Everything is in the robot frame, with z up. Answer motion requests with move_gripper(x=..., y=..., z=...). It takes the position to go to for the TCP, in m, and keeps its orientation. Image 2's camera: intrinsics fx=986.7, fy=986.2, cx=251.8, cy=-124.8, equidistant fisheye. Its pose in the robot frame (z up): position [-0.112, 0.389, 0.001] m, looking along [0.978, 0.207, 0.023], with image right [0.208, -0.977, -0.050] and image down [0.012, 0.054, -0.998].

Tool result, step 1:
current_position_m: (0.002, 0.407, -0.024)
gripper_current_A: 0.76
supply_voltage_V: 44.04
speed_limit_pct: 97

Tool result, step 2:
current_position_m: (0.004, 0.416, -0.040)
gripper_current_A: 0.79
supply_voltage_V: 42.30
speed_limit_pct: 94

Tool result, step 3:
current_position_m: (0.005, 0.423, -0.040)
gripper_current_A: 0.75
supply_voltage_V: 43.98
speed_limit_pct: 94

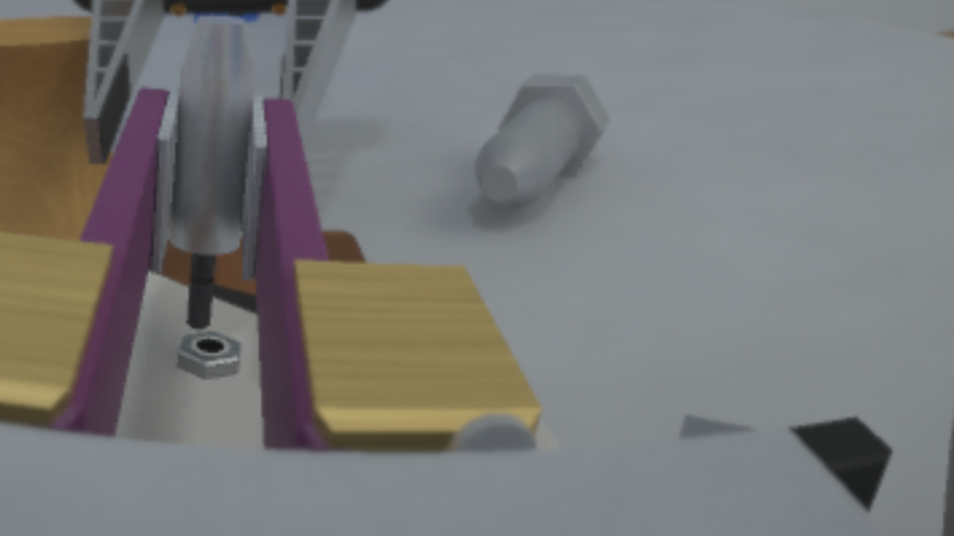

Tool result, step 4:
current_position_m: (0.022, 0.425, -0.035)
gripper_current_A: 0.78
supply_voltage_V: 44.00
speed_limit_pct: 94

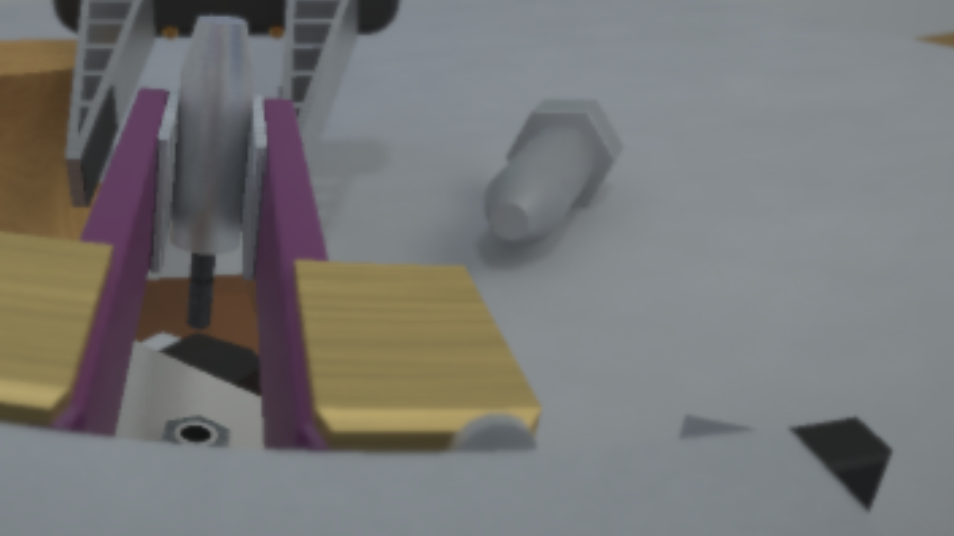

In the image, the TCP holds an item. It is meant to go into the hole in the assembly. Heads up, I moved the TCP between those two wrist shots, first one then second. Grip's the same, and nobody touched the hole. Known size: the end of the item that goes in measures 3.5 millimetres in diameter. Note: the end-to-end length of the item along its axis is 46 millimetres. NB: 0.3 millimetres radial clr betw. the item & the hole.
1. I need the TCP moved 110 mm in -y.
move_gripper(x=0.022, y=0.315, z=-0.035)
